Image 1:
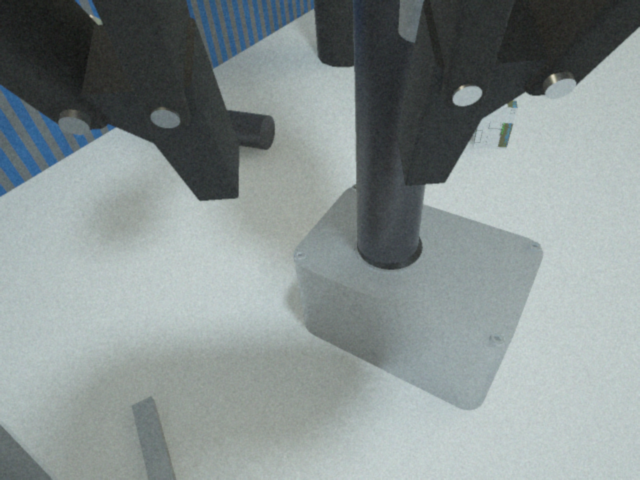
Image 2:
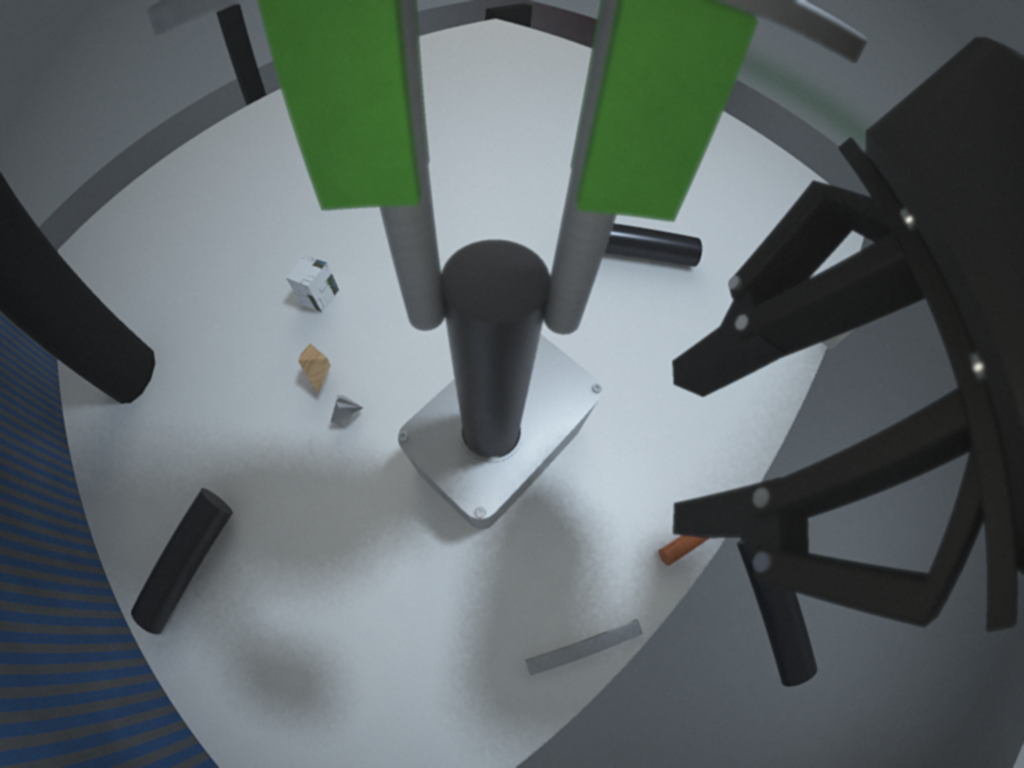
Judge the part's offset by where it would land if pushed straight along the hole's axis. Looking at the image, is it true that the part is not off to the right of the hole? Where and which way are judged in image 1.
Yes
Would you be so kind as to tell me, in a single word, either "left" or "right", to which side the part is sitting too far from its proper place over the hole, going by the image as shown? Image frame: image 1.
left
